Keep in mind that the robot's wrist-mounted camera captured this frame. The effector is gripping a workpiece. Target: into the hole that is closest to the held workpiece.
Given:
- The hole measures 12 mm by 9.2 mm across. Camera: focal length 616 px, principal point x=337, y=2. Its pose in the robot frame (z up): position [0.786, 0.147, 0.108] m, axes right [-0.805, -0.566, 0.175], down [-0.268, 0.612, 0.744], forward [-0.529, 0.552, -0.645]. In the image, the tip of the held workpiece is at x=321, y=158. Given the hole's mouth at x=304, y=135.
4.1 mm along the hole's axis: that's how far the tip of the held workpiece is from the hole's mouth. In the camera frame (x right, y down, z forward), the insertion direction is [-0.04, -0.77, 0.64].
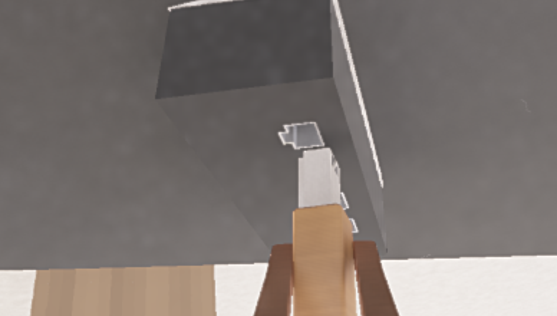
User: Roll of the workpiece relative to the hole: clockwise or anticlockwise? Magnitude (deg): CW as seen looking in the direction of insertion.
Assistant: 3° anticlockwise
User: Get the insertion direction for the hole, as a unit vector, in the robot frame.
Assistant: [-0.10, -0.09, -0.99]
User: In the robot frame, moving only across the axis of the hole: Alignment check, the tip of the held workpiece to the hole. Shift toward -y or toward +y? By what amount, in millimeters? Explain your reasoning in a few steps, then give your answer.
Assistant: Move to the right ≈ -4.3 mm, along [-0.82, -0.55, 0.13]
Move further from the camera ≈ -4.9 mm, along [-0.56, 0.83, -0.02]
y: -4.3 × -0.55 + -4.9 × 0.83 = -1.7 mm
Final answer: 1.7 mm -y
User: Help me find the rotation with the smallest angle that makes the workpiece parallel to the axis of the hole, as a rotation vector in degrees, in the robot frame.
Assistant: [0, 0, 0]
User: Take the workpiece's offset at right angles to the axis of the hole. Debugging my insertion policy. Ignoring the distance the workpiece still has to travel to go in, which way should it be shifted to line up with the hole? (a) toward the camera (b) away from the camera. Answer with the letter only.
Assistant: a
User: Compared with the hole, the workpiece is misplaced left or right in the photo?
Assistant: Right
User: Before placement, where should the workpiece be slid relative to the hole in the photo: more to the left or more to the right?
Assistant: It should be slid more to the left.
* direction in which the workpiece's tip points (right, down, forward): [-0.04, -0.77, 0.64]
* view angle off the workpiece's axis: 64°
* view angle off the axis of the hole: 62°
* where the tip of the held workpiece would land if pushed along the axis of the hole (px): x=321, y=144
